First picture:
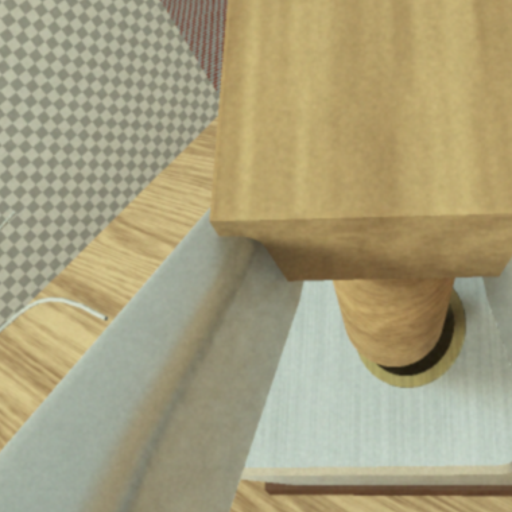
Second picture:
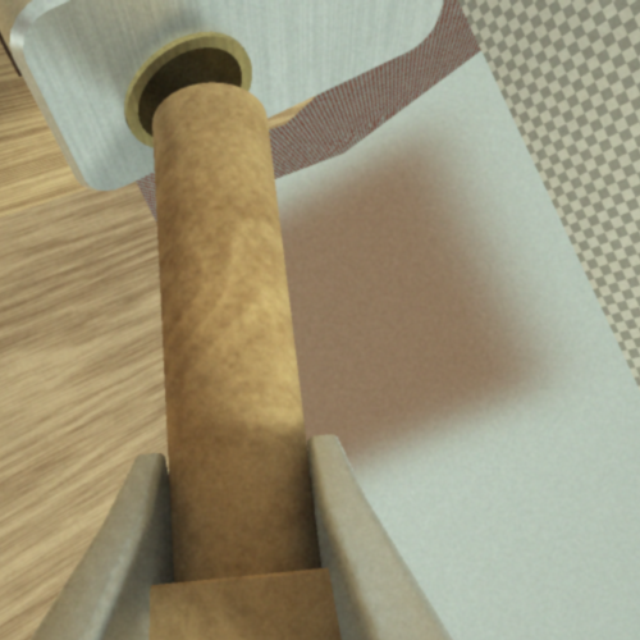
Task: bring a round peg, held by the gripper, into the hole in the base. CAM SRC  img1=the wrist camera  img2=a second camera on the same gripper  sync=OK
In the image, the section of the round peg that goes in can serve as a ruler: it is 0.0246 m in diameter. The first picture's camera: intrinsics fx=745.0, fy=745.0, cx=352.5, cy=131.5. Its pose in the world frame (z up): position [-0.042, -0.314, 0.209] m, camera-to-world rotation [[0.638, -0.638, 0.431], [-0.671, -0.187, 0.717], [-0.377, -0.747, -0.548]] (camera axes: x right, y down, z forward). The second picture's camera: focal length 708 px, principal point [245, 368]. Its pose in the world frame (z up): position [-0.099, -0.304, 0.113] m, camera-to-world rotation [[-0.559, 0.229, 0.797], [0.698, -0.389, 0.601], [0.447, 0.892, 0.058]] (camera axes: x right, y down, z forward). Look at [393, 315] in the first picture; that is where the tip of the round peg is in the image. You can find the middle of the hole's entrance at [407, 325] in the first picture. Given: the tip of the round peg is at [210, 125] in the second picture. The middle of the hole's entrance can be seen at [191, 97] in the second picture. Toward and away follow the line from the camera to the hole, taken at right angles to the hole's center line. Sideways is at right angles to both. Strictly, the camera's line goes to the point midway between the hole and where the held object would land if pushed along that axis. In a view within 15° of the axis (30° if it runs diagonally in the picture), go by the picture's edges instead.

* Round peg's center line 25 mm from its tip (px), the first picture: [393, 287]
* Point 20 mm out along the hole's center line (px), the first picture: [376, 306]
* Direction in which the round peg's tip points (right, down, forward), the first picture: [0.05, 0.46, 0.89]
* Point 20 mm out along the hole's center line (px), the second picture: [231, 163]
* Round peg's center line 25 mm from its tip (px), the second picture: [218, 224]
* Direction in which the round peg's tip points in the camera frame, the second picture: [-0.09, -0.93, 0.36]
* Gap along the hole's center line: 8.3 mm
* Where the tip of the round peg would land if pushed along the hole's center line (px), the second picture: [193, 98]
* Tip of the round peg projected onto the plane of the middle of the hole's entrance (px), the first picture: [405, 322]
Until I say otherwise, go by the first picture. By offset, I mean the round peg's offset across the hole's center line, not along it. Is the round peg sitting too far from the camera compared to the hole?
Yes
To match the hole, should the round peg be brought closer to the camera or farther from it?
Closer
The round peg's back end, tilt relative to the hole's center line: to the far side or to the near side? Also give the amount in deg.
19° to the near side
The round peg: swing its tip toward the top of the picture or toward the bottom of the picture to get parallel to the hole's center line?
Up
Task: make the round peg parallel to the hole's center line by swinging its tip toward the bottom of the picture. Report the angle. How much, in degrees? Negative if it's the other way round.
-11
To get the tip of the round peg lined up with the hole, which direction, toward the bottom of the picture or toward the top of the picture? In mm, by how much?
0.3 mm down
